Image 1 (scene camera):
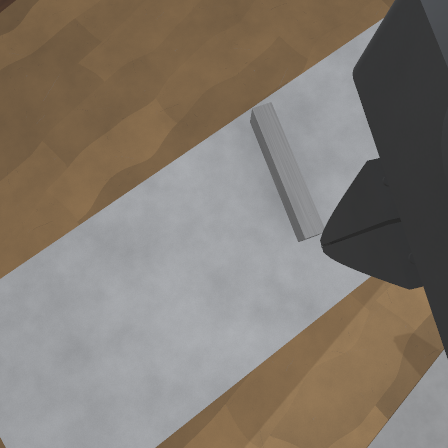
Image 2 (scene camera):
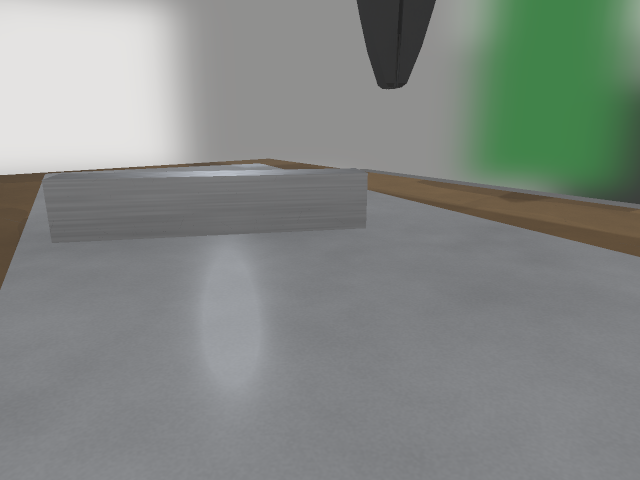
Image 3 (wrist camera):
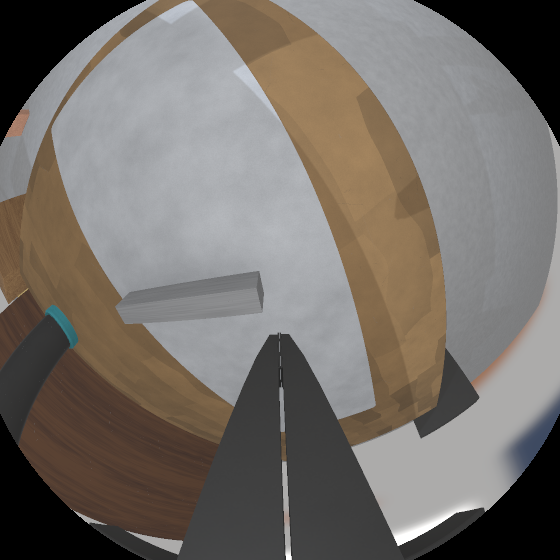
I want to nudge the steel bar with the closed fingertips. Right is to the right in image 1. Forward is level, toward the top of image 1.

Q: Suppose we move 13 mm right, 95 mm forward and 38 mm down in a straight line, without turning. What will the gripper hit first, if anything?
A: Nothing
